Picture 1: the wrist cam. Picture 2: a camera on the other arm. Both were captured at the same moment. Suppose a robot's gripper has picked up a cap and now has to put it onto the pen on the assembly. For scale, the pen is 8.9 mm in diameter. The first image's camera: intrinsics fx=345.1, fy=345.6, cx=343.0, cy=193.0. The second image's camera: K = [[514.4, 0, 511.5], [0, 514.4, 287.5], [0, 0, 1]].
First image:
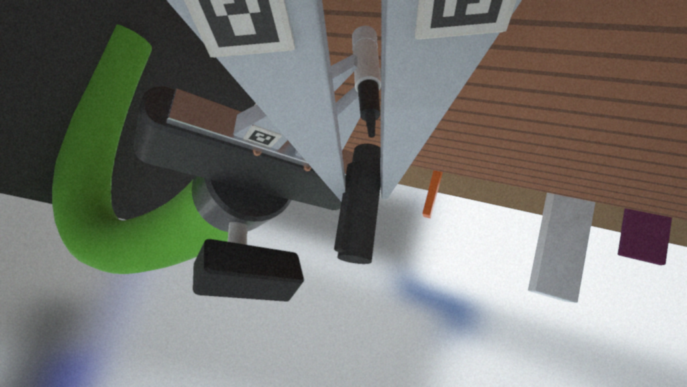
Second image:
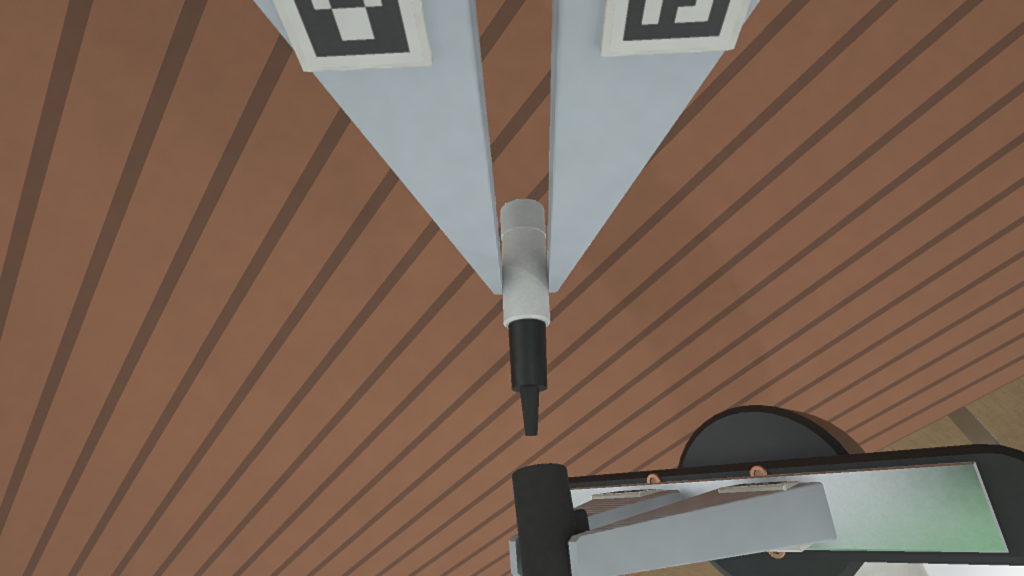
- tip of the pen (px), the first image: [371, 135]
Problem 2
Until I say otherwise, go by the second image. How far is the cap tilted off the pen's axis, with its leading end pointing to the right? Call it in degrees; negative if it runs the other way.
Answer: -5
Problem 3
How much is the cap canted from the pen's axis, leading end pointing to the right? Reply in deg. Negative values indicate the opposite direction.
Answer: -5
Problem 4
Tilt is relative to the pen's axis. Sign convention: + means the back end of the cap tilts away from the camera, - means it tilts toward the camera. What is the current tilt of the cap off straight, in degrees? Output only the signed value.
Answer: -10
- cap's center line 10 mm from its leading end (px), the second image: [546, 522]
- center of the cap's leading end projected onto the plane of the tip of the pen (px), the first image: [368, 135]
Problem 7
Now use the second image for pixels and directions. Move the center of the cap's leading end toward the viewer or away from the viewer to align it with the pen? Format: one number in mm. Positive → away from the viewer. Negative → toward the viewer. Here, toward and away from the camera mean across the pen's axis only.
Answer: 0.6
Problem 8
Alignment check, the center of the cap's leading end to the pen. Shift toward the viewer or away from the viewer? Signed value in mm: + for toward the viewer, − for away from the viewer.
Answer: -0.6
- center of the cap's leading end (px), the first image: [369, 151]
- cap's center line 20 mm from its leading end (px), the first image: [362, 200]
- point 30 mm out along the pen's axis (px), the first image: [377, 205]
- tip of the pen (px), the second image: [531, 435]
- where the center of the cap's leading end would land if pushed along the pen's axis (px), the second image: [537, 434]
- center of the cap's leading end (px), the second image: [539, 471]
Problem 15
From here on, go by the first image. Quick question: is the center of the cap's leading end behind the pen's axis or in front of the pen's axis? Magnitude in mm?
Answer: 0.4 mm in front
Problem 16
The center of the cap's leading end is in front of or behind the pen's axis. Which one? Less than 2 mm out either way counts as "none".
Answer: none
